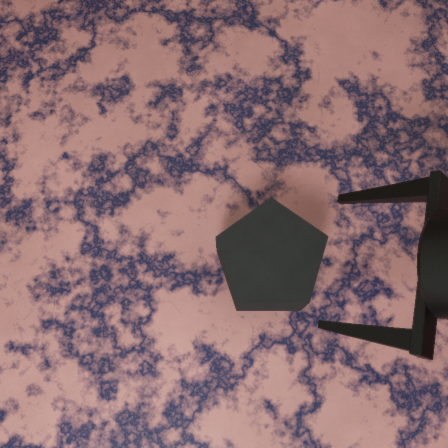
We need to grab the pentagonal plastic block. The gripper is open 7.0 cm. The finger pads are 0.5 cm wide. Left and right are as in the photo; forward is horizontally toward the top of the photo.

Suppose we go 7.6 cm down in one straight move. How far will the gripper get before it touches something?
About 6.1 cm
